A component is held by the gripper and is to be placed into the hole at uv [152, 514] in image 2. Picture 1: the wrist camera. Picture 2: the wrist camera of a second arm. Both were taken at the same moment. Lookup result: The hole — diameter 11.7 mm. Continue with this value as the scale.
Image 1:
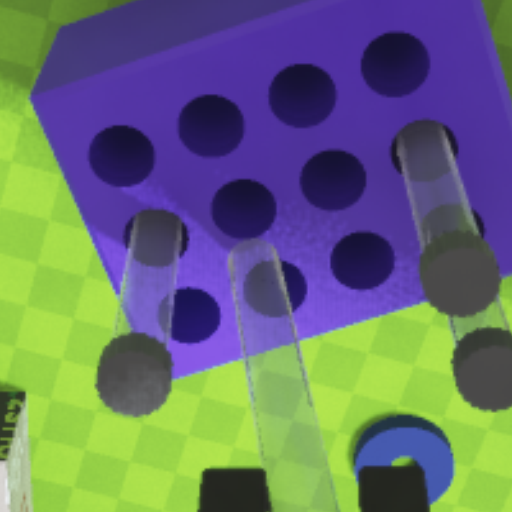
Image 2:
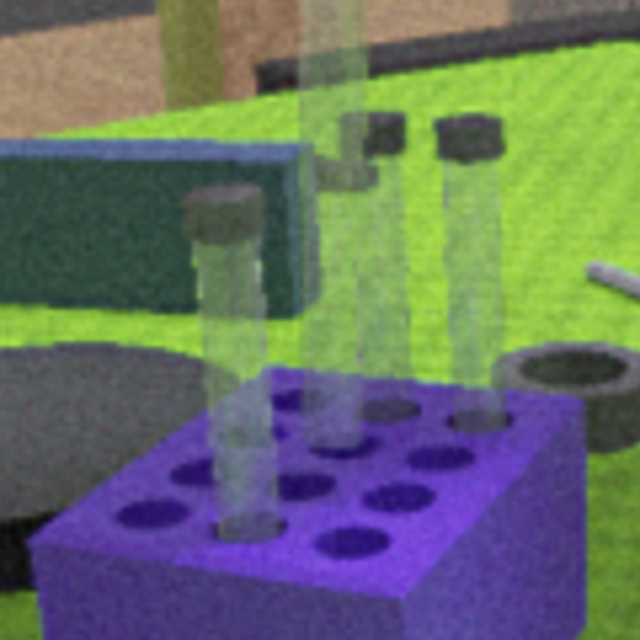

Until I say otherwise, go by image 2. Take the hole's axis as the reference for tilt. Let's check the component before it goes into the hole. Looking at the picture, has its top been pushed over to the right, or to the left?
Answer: Right

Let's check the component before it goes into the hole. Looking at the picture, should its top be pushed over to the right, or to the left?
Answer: Left

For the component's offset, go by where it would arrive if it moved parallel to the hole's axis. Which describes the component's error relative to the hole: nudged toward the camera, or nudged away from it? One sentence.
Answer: It's nudged away from the camera.

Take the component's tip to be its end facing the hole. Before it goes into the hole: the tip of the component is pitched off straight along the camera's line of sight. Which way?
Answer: Toward the lens

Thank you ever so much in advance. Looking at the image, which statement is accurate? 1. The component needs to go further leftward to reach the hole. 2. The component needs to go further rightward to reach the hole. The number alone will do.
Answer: 1

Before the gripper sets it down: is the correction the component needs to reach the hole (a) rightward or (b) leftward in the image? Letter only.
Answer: b
